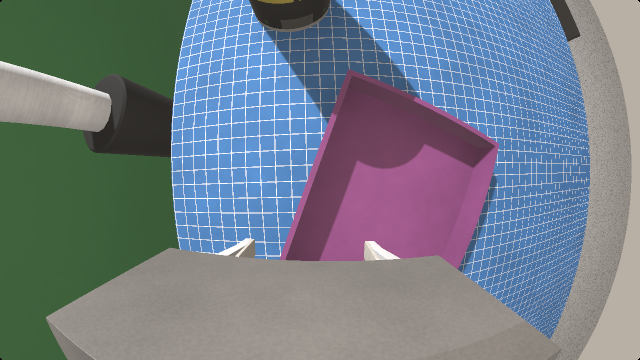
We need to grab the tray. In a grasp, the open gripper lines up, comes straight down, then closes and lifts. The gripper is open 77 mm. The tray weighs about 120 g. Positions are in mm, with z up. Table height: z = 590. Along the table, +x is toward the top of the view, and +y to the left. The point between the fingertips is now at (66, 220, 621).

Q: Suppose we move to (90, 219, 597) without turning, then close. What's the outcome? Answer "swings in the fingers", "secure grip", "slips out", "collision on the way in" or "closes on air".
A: secure grip

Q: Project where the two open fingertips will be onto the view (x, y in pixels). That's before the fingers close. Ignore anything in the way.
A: (262, 208) and (360, 210)

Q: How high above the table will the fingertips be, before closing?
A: 7 mm

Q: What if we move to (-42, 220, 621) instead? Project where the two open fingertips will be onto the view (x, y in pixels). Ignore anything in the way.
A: (268, 354) and (354, 356)

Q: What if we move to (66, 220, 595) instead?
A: (263, 236) and (358, 238)
